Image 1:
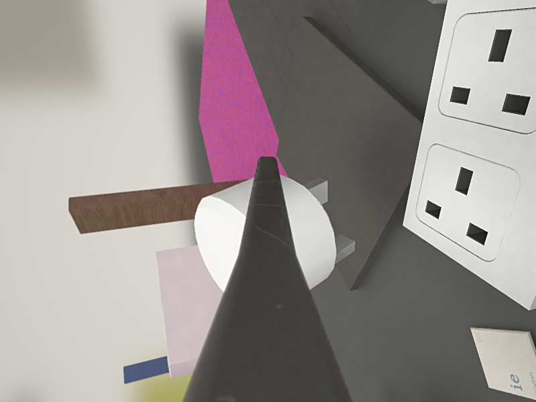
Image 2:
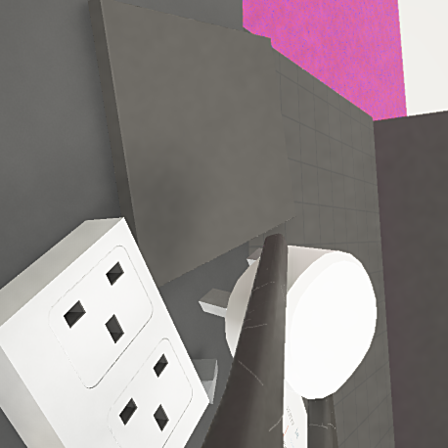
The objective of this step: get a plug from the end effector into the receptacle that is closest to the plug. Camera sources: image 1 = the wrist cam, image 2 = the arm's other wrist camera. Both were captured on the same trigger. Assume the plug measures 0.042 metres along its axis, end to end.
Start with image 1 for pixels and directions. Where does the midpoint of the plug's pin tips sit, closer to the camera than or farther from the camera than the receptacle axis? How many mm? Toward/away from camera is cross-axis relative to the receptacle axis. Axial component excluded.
Farther, 6.7 mm

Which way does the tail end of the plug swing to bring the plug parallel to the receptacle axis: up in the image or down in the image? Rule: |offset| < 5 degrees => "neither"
Up

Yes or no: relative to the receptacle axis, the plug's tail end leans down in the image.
Yes

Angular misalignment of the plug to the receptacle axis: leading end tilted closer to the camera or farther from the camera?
Farther

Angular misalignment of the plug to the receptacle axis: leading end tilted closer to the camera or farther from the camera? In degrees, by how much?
Farther, 15 degrees

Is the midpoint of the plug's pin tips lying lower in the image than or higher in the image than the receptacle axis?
Higher

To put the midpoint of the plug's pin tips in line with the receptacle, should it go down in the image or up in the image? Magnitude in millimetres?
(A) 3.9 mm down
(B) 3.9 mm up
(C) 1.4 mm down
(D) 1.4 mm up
A
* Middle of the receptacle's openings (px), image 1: [459, 199]
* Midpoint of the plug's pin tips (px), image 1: [324, 207]
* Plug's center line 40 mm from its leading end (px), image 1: [233, 256]
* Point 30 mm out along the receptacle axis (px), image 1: [395, 208]
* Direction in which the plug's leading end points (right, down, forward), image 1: [0.76, -0.35, 0.55]
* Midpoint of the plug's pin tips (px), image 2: [243, 300]
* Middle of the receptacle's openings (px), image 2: [106, 313]
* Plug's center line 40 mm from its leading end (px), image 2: [330, 322]
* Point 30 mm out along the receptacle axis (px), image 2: [171, 314]
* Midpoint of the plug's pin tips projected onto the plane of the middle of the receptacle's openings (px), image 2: [119, 299]
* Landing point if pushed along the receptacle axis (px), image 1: [443, 191]
